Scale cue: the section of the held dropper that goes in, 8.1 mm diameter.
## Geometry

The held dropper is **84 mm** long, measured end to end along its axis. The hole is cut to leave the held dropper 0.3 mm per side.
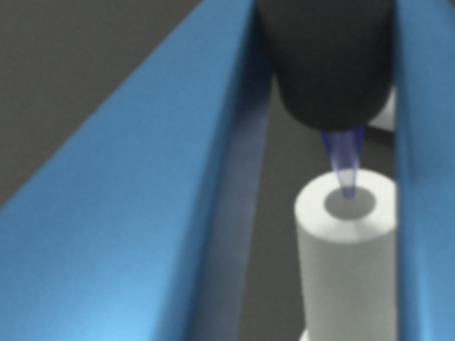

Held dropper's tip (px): (349, 195)
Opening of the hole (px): (350, 202)
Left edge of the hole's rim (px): (323, 204)
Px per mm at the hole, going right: 6.2
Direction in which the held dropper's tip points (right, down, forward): [0.02, 0.55, 0.83]
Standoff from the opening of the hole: 2.0 mm
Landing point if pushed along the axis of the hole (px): (349, 205)
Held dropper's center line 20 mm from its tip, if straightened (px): (343, 90)
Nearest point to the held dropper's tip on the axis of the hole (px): (349, 192)

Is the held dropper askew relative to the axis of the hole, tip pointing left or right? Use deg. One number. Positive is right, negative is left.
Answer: 1.5

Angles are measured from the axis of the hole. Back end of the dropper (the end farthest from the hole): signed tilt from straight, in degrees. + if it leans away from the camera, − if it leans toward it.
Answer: -26.3°

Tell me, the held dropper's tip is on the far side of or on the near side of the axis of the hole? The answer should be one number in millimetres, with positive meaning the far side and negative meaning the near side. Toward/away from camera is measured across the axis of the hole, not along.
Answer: -0.6
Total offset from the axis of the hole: 0.6 mm
